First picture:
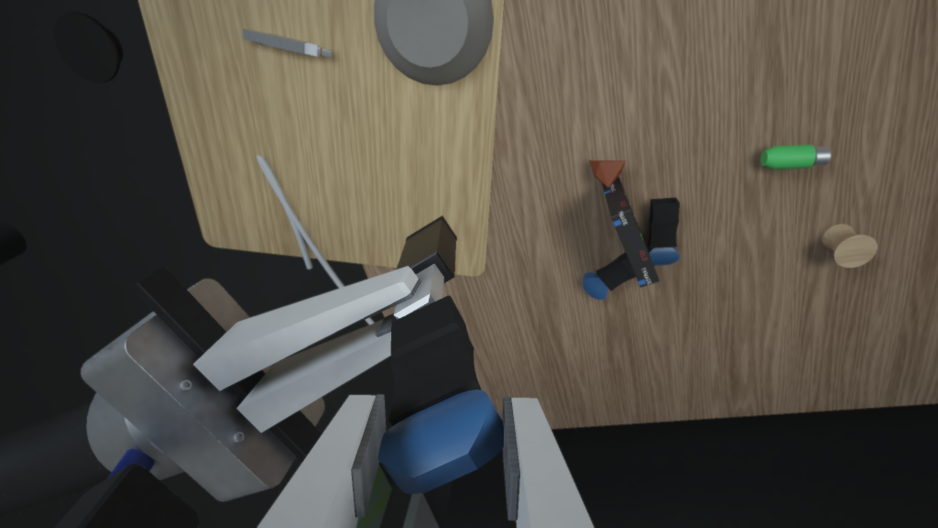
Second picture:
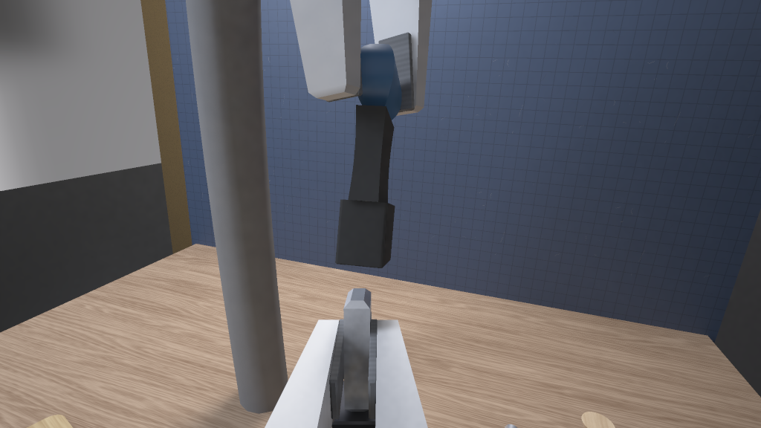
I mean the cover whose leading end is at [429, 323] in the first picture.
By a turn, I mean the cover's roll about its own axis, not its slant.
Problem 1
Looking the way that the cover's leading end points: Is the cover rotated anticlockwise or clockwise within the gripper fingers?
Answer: Anticlockwise

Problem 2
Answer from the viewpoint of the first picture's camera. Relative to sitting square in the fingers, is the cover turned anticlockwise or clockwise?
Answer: Anticlockwise

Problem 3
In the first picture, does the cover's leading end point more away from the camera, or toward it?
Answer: Away

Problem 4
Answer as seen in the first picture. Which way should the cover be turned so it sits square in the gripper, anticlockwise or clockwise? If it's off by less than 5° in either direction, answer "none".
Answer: Clockwise
